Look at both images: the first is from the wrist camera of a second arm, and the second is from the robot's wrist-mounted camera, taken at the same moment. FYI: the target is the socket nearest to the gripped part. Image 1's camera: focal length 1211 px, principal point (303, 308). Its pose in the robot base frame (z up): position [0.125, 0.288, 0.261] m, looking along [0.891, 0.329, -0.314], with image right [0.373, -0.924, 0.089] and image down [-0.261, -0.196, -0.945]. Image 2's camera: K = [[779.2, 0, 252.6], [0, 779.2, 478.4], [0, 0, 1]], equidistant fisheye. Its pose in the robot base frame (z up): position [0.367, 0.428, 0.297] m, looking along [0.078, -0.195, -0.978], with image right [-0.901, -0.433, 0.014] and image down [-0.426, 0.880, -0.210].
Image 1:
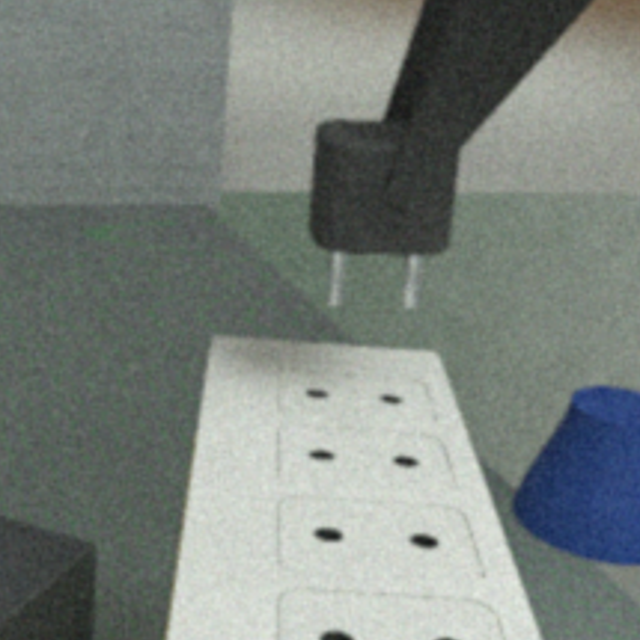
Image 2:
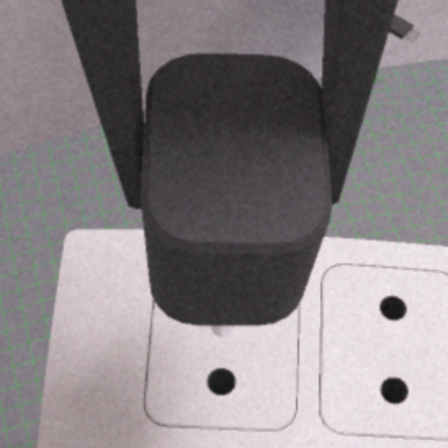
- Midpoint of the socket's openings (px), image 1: (354, 396)
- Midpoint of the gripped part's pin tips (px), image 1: (371, 304)
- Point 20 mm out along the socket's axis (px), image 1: (362, 322)
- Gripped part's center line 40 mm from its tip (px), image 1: (386, 148)
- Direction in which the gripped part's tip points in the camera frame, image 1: [-0.06, 0.92, 0.38]
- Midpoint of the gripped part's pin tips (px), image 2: (222, 278)
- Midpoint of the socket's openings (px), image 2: (223, 339)
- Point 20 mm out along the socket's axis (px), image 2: (221, 299)
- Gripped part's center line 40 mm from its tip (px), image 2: (234, 156)
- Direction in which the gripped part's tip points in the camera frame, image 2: [-0.08, 0.18, 0.98]
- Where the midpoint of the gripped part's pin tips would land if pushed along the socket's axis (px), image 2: (224, 331)
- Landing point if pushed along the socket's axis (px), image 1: (361, 397)

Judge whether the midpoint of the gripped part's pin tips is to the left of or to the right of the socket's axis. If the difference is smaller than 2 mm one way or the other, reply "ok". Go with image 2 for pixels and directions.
ok

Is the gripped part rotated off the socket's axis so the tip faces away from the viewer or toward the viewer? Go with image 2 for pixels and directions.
Away

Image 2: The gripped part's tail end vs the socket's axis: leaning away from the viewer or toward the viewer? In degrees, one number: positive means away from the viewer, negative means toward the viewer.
-2

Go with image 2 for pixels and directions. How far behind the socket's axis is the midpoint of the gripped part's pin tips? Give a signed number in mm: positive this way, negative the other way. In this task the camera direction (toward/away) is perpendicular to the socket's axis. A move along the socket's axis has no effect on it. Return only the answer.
2

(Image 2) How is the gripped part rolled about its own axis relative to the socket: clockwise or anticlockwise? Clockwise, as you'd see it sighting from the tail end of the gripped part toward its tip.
Anticlockwise

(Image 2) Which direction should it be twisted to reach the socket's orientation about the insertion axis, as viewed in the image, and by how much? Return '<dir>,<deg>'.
clockwise,4

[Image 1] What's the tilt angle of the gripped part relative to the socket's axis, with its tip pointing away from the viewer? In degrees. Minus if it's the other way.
4

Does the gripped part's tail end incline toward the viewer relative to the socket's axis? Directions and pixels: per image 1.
Yes

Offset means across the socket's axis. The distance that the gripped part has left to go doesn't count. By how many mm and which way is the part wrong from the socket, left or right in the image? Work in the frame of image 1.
2 mm right

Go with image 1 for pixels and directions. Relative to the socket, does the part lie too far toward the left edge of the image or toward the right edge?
It lies too far toward the right edge.
